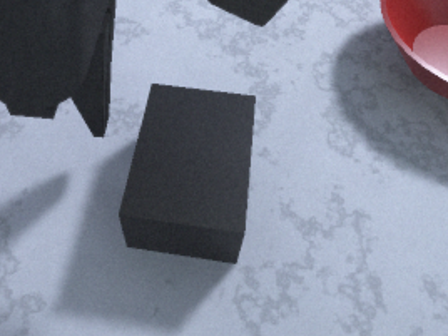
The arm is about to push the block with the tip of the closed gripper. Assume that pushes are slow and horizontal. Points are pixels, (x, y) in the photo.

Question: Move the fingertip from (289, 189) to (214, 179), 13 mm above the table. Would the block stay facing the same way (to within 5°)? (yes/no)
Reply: yes
